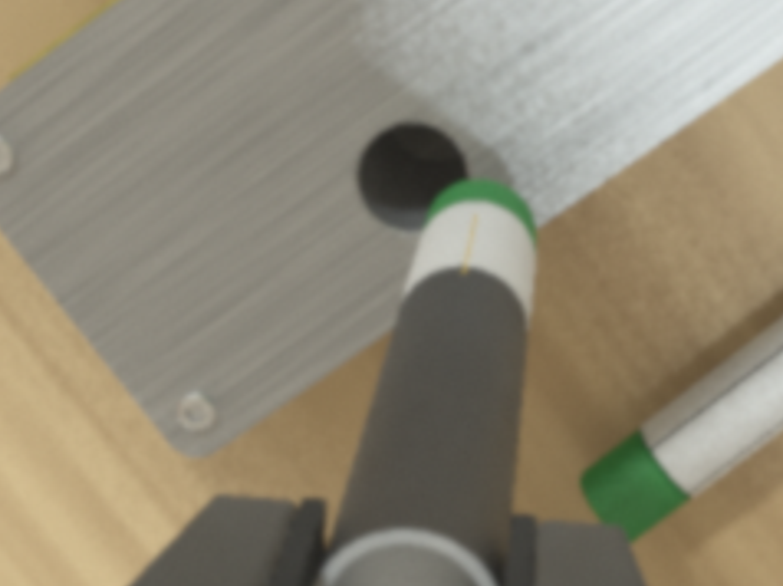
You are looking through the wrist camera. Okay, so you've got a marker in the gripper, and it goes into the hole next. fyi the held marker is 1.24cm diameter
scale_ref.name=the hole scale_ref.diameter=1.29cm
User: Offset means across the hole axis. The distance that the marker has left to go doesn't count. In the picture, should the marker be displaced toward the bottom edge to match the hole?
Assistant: No
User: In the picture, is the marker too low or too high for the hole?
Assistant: It's too low in the picture.
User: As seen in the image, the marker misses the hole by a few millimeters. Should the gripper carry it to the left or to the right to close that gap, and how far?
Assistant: To the left, 8.4 mm
